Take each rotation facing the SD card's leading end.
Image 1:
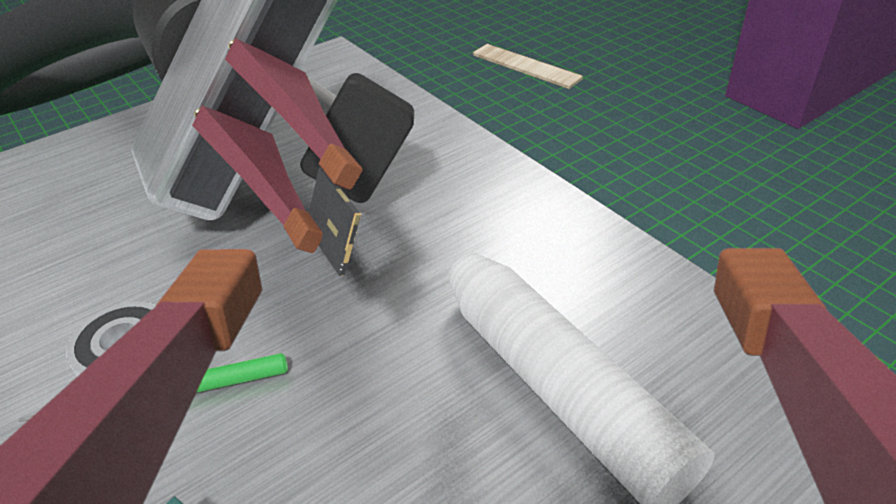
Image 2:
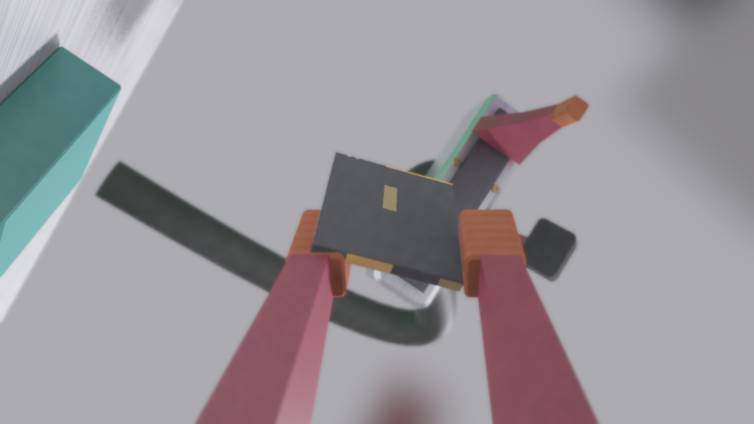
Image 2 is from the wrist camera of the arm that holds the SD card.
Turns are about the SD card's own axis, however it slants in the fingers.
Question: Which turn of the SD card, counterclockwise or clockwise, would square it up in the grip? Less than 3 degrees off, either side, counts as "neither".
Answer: Clockwise
